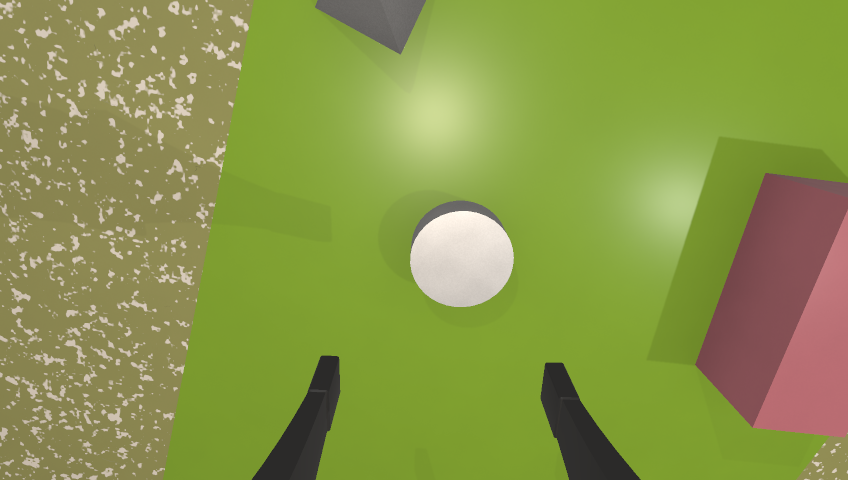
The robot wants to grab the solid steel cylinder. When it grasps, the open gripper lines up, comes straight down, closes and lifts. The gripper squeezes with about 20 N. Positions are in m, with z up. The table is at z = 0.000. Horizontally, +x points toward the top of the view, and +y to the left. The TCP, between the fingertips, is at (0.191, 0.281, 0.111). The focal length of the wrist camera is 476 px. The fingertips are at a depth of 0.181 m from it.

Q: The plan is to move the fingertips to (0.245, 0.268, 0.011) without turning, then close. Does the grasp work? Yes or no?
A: No

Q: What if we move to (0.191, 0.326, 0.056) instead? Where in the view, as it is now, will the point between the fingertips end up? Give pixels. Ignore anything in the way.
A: (346, 309)

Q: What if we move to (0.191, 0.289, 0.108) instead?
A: (422, 372)
